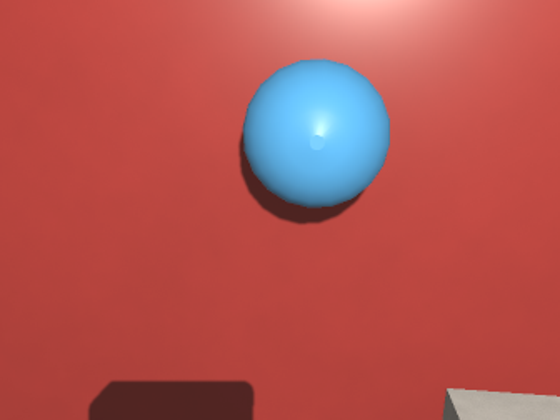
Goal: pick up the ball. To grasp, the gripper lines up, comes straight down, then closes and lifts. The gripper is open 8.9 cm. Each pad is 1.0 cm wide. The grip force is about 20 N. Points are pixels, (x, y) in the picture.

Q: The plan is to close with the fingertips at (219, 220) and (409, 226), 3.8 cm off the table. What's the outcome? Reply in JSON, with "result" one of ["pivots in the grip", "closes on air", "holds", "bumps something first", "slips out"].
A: {"result": "closes on air"}
